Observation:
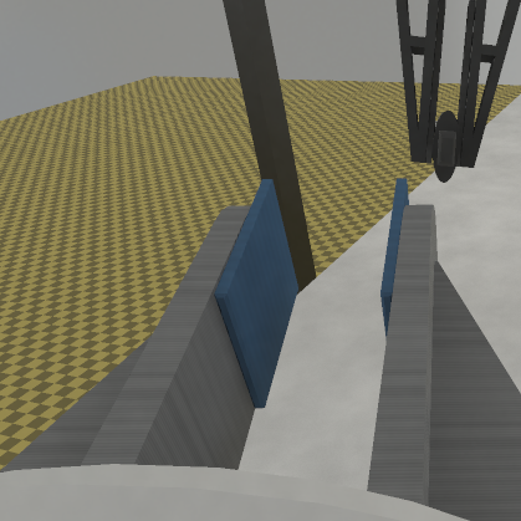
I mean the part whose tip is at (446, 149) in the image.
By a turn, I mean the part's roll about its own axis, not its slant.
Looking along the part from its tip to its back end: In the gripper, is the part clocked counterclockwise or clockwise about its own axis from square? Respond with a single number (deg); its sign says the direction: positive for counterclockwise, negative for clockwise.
1
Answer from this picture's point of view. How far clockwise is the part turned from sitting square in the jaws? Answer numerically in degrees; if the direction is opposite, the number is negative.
-1
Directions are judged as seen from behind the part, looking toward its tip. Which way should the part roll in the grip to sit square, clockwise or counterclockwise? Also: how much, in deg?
Counterclockwise, 1°
